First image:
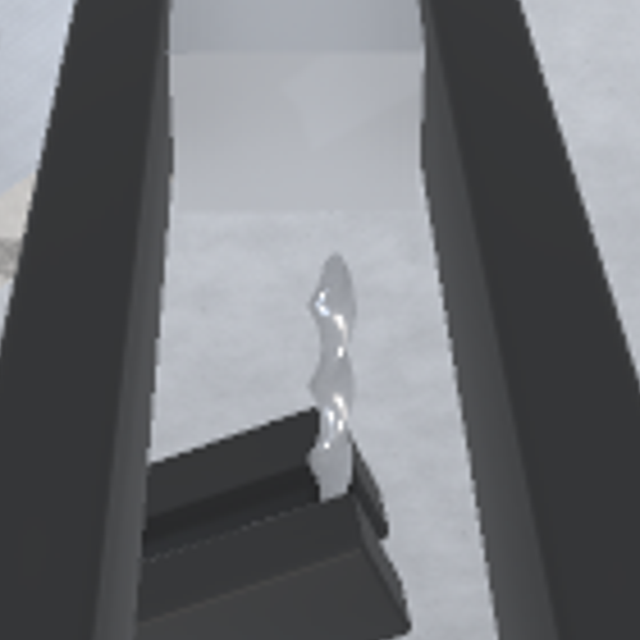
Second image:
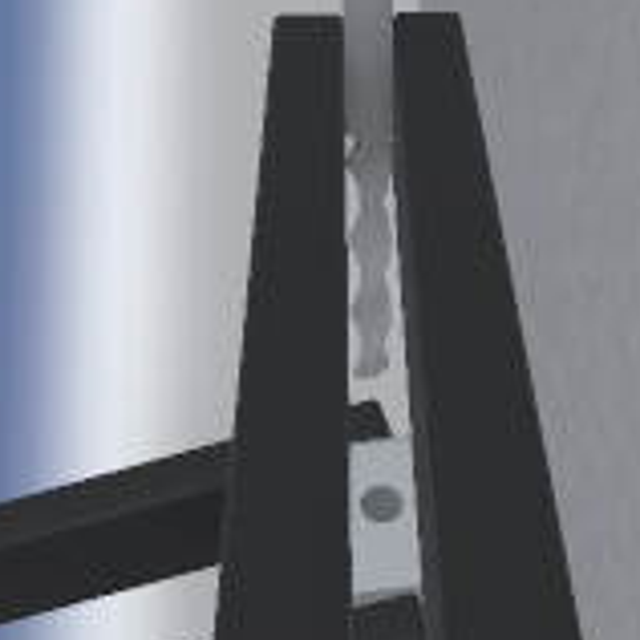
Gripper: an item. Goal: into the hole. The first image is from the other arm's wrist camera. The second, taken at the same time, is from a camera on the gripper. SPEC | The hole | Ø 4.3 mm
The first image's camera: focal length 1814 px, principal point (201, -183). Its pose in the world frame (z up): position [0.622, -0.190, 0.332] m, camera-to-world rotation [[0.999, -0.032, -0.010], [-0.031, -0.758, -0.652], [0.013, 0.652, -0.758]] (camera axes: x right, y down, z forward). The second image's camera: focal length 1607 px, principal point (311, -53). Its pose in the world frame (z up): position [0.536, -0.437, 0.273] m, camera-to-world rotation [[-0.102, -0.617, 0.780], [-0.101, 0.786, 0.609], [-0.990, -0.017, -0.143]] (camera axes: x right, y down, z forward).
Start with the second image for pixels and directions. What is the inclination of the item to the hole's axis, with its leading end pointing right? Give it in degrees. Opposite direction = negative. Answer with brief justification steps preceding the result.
Leading end at (370, 369)
30 mm back along its center line: (369, 146)
If it were straight, that would be at (369, 146)
The difference has a component of 0.0 px right
At about 12.03 px/mm, that's 0.0 / 12.03 = 0.0 mm
Its tail end leans asin(0.0 / 30) = 0° that way
Answer: 0
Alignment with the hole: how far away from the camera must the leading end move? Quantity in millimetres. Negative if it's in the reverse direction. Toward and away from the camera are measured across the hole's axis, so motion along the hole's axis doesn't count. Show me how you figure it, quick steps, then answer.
The second image: leading end at (370, 369), hole at (381, 504)
The first image: leading end at (332, 271), hole at (290, 104)
Let g be the gap along the axis, d the offset away from the second image's camera, and s the offset to the right in the second image
s ≈ -1.1 mm
In the second image it looks 12.1 mm out along the axis: 0.54 g + 0.84 d = 12.1
In the first image it looks 13.3 mm out along the axis: 0.74 g - 0.12 d - 0.66 s = 13.3
Solving: g = 17.5 mm, d = 3.2 mm
Answer: -3.2
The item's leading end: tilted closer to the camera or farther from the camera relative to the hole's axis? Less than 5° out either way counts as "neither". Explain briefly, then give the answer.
Leading end at (370, 369)
30 mm back along its center line: (369, 146)
If it were straight, that would be at (369, 146)
The difference has a component of 0.0 px closer to the camera
At about 8.66 px/mm, that's 0.0 / 8.66 = 0.0 mm
Its tail end leans asin(0.0 / 30) = 0° that way
Answer: neither
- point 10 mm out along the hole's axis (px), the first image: (291, 199)
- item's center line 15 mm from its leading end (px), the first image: (331, 393)
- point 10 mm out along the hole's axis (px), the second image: (381, 445)
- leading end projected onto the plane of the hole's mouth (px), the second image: (371, 476)
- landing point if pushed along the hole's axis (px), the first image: (334, 108)
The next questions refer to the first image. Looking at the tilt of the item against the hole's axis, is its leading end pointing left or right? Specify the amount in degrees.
0°
